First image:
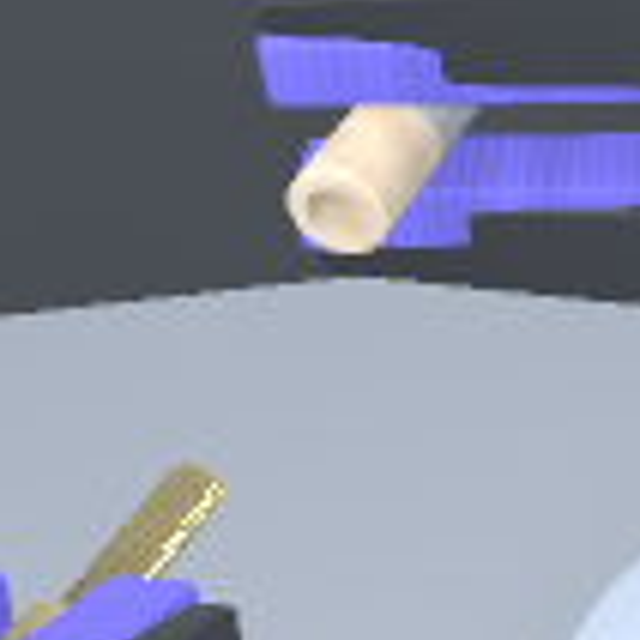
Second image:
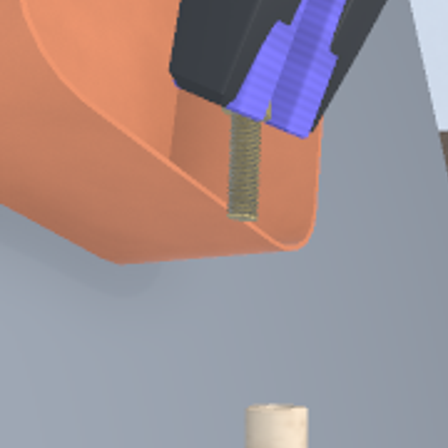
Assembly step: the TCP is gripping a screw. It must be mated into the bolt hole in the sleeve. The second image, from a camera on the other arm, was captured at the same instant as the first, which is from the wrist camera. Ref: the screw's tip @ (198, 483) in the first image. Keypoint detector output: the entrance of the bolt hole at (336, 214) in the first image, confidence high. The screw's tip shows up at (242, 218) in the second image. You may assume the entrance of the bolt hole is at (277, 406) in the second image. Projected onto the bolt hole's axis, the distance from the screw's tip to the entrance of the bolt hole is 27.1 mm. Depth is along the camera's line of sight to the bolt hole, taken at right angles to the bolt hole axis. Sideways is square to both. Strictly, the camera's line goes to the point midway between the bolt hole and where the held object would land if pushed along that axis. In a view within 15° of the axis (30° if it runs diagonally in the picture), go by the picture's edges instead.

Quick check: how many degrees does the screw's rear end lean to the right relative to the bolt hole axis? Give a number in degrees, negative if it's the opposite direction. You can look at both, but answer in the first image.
-3
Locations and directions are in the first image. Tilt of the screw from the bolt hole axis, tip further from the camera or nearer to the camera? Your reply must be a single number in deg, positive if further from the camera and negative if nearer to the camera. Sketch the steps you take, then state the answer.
If it were straight, the screw would be seen about 48° from end-on
It's seen about 53° from end-on
Its rear end leans 53 - 48 = 5° further from the camera, so its tip points nearer to the camera
So: -5
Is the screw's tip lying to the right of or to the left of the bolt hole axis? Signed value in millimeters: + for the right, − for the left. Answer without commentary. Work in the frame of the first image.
3.5
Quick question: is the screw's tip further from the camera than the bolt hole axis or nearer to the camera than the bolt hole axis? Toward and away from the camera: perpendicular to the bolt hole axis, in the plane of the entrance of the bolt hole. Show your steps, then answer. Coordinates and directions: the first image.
The first image: tip at (198, 483), bolt hole at (336, 214)
The second image: tip at (242, 218), bolt hole at (277, 406)
Let g be the gap along the axis, d the offset away from the first image's camera, and s the offset to the right in the first image
s ≈ 3.5 mm
In the first image it looks 21.0 mm out along the axis: 0.65 g + 0.76 d - 0.01 s = 21.0
In the second image it looks 27.3 mm out along the axis: 1.0 g + 0.09 d - 0.04 s = 27.3
Solving: g = 27.0 mm, d = 4.6 mm
So: Further
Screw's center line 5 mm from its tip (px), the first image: (159, 529)
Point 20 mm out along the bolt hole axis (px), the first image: (224, 359)
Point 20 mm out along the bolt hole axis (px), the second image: (280, 270)
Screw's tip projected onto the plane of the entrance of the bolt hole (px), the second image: (238, 403)
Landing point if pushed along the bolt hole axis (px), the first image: (350, 275)
